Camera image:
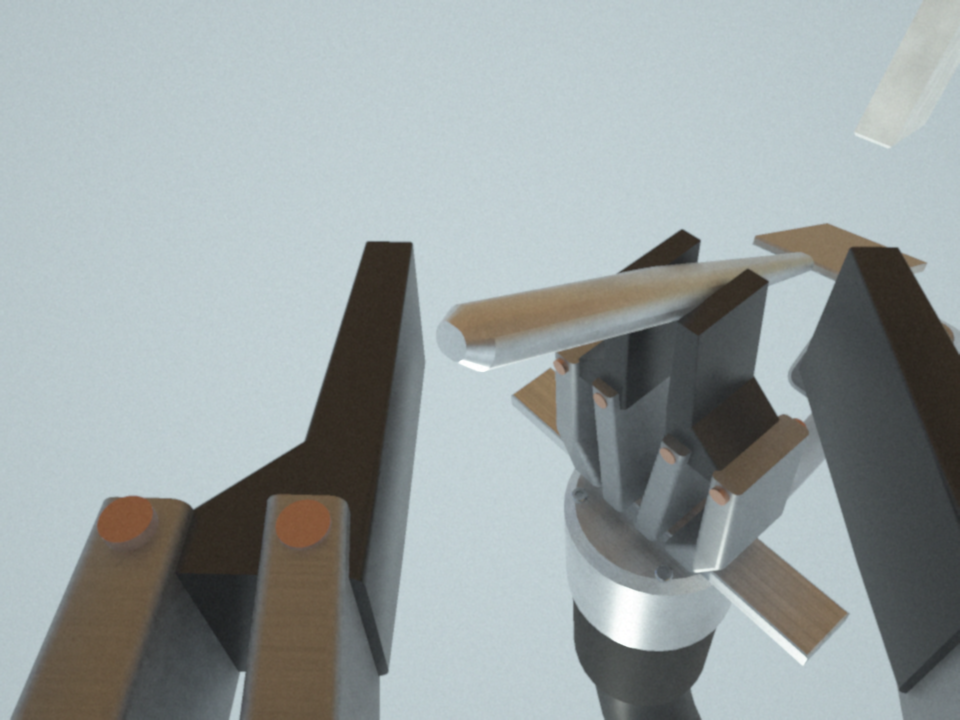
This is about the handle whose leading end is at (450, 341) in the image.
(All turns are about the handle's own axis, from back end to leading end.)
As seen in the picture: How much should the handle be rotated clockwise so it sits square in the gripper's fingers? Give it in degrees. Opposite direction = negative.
6

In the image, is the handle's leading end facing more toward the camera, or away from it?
toward

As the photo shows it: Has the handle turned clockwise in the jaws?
no
